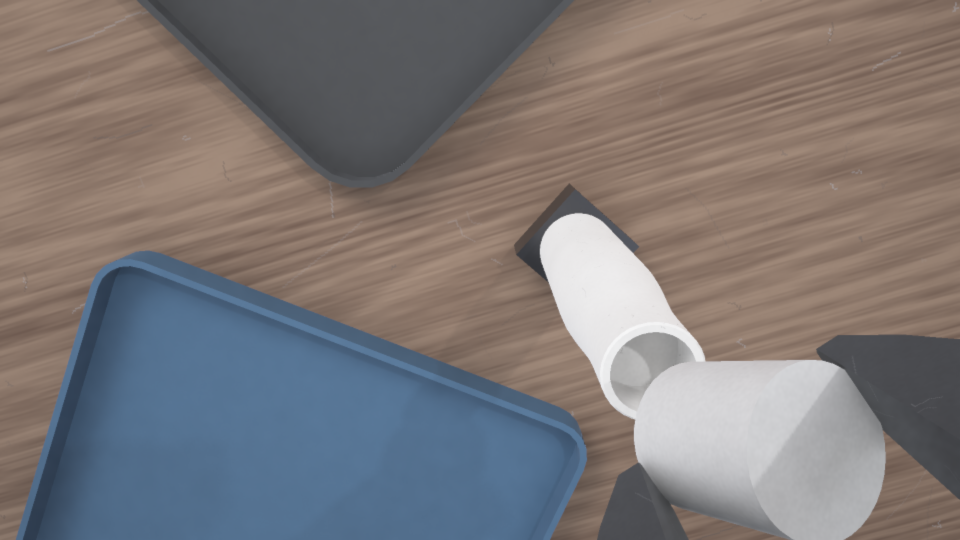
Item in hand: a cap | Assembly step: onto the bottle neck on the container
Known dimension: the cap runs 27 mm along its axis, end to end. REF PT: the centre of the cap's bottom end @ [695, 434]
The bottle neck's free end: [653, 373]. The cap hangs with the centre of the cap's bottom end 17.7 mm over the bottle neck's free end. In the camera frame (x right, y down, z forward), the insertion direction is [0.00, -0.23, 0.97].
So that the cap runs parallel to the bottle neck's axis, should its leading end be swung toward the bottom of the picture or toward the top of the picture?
Up
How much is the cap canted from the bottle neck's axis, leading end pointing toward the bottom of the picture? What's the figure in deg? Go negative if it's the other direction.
20
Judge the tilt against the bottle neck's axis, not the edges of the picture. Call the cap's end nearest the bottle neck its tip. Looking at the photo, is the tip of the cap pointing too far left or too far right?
It's pointing too far left.
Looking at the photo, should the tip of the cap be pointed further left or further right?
It should be pointed further right.
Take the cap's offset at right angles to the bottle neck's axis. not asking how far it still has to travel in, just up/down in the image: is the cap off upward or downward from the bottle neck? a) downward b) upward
a
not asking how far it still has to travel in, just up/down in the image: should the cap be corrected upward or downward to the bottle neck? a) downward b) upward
b
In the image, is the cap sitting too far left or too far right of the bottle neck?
Right
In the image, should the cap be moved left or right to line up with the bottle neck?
Left
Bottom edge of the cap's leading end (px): [706, 508]
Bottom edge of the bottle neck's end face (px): [650, 420]
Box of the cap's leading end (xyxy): [633, 361, 752, 509]
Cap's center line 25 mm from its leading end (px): [810, 449]
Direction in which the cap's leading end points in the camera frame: [-0.36, 0.13, 0.92]
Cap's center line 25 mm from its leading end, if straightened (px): [747, 518]
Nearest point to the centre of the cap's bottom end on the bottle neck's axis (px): [677, 412]
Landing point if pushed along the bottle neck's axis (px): [668, 392]
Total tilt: 30°
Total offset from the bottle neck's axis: 5.1 mm
